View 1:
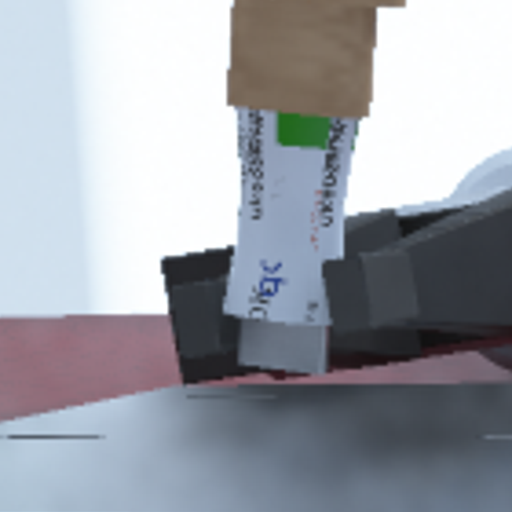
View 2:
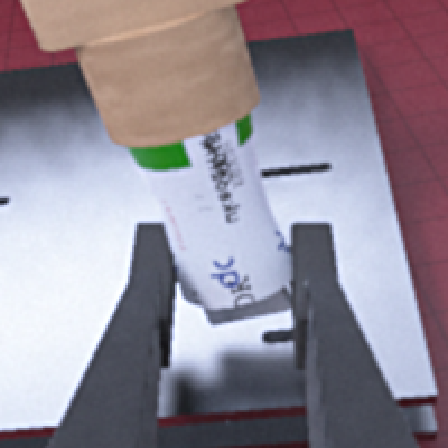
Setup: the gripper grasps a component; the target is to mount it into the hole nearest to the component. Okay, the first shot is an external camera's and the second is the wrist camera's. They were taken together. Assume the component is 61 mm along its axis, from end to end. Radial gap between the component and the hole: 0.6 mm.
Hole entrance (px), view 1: (232, 395)
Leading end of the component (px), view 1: (281, 368)
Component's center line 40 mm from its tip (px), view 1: (300, 78)
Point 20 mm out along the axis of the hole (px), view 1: (223, 253)
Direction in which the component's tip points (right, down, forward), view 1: [-0.09, 0.98, 0.19]
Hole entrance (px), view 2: (308, 333)
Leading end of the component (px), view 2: (250, 314)
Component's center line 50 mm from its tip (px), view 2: (150, 16)
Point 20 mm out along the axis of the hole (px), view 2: (296, 227)
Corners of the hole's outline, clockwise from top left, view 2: (261, 330), (354, 322), (356, 336), (261, 345)
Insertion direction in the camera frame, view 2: [0.14, 0.79, 0.59]
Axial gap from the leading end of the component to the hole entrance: 3.9 mm
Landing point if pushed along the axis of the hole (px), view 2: (253, 333)
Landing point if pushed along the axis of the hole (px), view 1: (283, 396)
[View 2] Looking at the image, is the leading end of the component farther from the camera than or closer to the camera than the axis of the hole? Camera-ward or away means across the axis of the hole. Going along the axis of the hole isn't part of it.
Farther
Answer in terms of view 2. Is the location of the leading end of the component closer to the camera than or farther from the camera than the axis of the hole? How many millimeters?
Farther, 1.6 mm
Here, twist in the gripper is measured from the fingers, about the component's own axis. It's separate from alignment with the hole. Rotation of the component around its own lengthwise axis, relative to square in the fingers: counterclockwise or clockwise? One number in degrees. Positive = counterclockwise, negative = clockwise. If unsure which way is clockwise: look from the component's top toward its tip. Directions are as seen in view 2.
0
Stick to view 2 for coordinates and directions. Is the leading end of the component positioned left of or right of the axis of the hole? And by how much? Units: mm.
Left, 8.4 mm
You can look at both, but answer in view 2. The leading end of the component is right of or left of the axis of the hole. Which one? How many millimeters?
Left, 8.4 mm
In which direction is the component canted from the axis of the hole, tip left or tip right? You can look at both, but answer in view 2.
Right
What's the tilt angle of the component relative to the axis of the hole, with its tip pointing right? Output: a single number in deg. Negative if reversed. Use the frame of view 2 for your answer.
8
